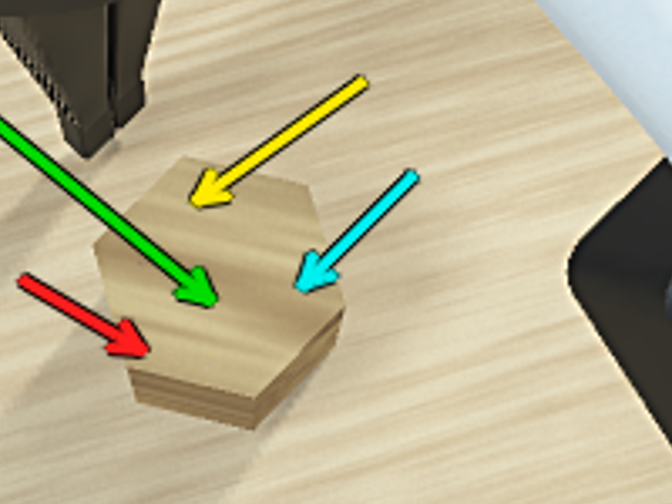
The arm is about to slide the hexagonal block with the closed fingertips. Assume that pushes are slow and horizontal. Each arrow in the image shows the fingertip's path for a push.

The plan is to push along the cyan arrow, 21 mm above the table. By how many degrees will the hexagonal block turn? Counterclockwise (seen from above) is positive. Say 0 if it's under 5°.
-16
